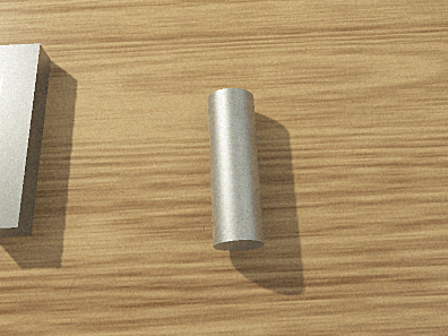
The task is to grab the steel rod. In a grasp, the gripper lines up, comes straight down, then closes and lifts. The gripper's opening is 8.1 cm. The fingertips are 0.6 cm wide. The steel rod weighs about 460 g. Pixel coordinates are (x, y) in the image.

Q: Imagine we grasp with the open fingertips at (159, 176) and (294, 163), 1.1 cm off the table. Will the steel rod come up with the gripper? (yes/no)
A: yes
